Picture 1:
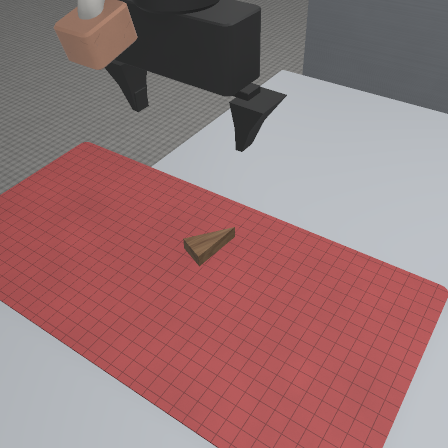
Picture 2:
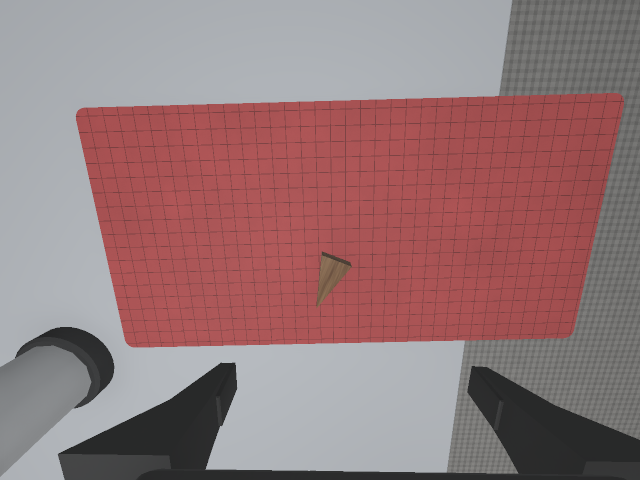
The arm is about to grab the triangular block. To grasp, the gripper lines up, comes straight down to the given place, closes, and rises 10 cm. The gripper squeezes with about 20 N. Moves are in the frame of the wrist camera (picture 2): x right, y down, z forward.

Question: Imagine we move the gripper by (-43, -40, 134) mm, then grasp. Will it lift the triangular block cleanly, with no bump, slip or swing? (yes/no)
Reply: no
